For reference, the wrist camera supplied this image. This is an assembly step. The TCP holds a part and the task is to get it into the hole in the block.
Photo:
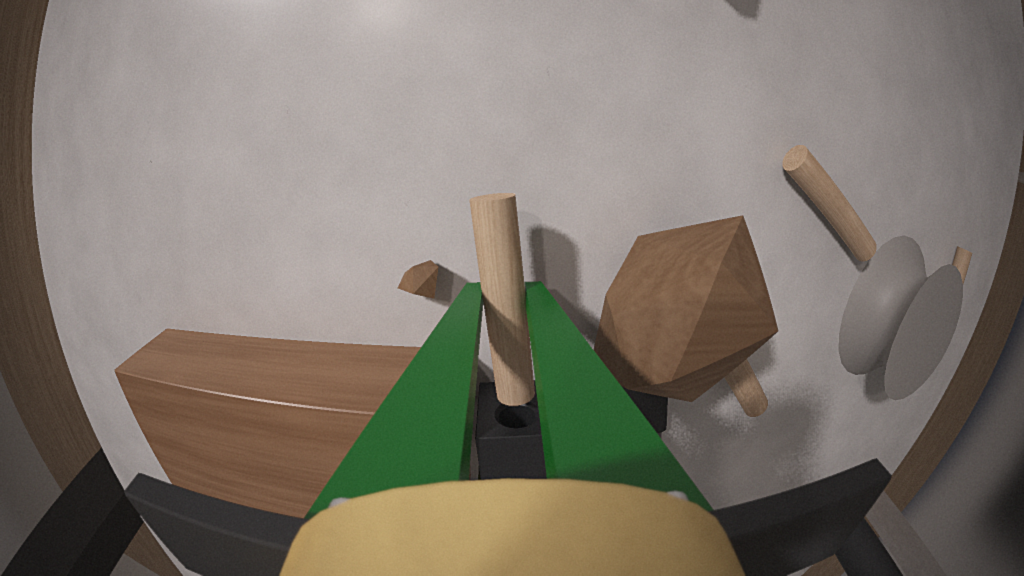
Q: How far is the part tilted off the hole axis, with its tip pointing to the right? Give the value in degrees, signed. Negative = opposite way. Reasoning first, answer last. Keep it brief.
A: Tip at (515, 393)
50 mm back along its center line: (502, 282)
If it were straight, that would be at (510, 281)
The difference has a component of 7.7 px to the left
At about 2.77 px/mm, that's 7.7 / 2.77 = 2.8 mm
Its back end leans asin(2.8 / 50) = 3° that way, so its tip points to the right
So: 3
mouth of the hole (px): (516, 413)
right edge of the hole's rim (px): (535, 412)
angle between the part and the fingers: 90°
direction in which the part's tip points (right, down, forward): [0.10, 0.93, 0.36]
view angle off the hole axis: 50°
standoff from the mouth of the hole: 10.7 mm
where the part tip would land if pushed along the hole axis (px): (517, 413)
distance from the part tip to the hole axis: 0.1 mm
